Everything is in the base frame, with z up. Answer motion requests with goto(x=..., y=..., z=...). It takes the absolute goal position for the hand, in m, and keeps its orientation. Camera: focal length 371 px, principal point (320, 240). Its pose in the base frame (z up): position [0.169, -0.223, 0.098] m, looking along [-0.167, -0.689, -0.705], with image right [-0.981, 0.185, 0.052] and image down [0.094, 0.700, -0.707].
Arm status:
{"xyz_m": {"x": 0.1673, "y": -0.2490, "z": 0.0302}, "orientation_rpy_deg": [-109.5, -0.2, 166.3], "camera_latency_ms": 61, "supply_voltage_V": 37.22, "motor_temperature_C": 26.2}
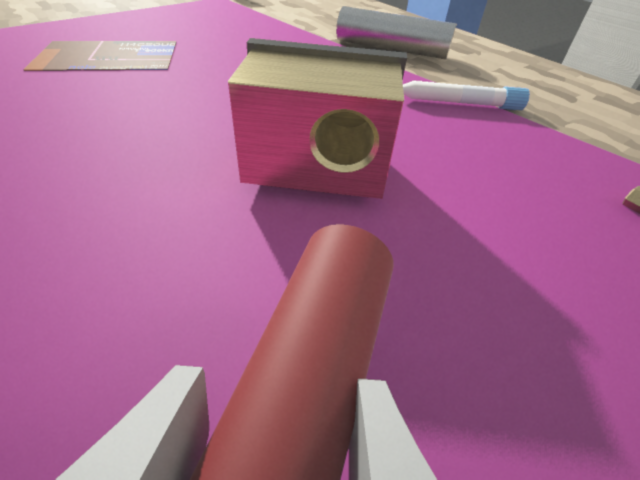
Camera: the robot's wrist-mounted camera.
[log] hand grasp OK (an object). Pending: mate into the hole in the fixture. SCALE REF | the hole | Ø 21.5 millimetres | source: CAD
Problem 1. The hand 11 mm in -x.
goto(x=0.1563, y=-0.2490, z=0.0302)
